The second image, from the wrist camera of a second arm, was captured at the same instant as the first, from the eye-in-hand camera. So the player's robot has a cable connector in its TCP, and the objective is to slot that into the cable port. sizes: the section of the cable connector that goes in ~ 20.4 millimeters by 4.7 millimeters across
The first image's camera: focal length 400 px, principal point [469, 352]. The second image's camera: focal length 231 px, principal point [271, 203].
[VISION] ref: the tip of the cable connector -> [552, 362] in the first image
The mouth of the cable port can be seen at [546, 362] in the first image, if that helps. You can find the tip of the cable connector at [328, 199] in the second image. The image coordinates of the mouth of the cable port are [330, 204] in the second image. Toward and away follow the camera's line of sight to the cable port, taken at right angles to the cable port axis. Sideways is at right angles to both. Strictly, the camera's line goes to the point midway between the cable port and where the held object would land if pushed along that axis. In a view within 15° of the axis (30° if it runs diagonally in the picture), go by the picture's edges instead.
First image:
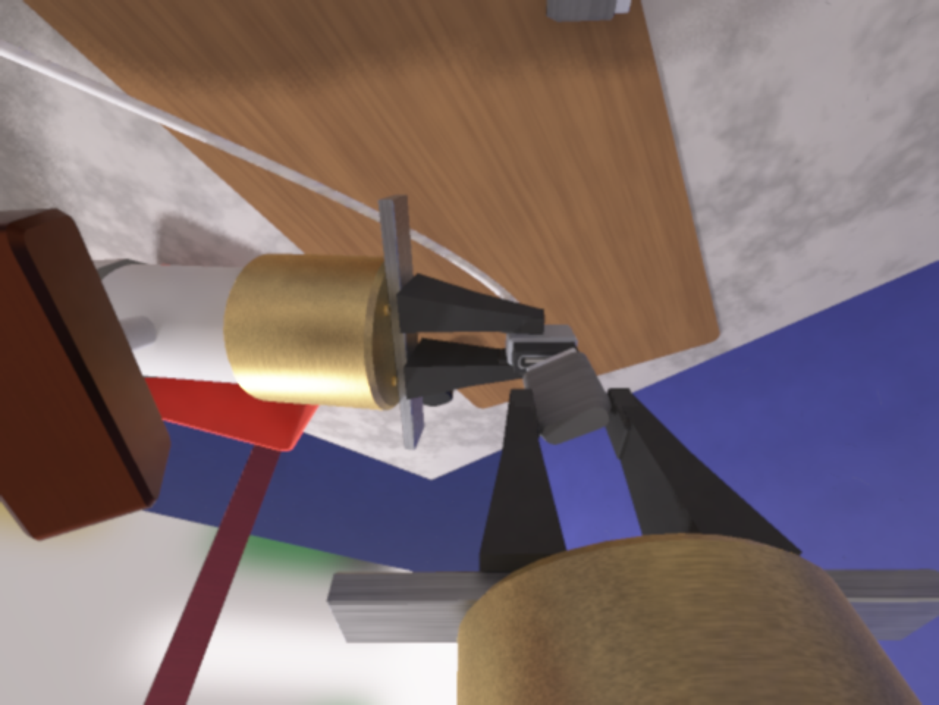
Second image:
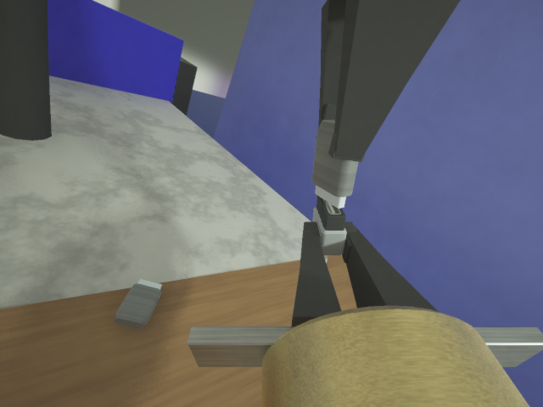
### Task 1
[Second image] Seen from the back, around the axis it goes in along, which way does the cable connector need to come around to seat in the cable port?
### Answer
Clockwise
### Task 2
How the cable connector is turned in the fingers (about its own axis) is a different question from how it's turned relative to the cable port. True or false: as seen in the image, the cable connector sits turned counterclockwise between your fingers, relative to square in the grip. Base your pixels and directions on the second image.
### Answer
True
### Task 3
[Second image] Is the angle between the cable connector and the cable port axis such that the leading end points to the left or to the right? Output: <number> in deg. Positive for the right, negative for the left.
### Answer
-1
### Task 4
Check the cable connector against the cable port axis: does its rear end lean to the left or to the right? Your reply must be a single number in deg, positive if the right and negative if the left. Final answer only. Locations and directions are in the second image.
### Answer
1
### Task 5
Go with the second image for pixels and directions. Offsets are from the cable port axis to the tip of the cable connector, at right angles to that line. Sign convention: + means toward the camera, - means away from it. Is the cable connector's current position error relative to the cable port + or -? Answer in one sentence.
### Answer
The error is -.
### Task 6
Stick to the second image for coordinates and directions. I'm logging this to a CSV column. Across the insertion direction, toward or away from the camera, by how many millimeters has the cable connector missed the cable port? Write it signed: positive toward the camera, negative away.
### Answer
-1.6
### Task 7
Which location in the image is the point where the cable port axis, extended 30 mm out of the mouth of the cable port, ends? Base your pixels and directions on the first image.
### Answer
[561, 405]
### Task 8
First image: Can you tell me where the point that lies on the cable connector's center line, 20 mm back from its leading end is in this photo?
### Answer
[562, 390]
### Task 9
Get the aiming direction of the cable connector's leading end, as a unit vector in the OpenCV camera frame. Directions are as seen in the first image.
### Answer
[0.00, -0.47, 0.88]
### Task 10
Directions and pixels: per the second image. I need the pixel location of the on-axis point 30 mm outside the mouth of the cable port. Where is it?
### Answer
[338, 148]
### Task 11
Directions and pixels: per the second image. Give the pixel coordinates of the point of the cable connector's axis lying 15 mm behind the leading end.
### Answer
[332, 173]
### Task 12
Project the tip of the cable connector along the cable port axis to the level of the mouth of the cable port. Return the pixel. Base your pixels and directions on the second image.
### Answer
[328, 202]
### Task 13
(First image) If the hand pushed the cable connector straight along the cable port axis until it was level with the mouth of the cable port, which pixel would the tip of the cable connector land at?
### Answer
[551, 360]
